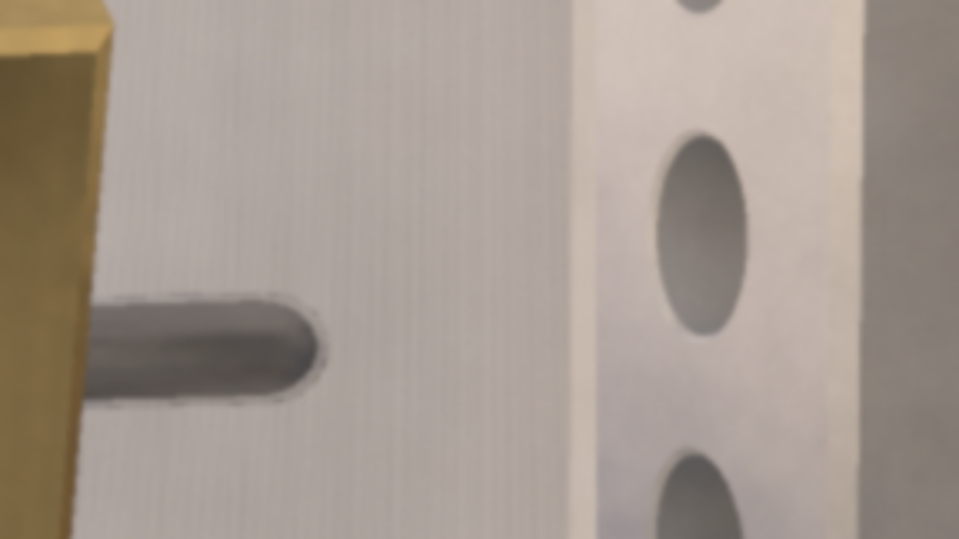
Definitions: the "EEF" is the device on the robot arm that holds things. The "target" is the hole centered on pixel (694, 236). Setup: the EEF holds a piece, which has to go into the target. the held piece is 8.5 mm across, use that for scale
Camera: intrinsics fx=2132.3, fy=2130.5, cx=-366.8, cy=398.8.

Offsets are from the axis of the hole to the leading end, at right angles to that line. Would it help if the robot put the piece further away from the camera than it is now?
No
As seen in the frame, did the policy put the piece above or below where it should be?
Below
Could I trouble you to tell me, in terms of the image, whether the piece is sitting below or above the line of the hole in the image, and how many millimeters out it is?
Below, 6.4 mm
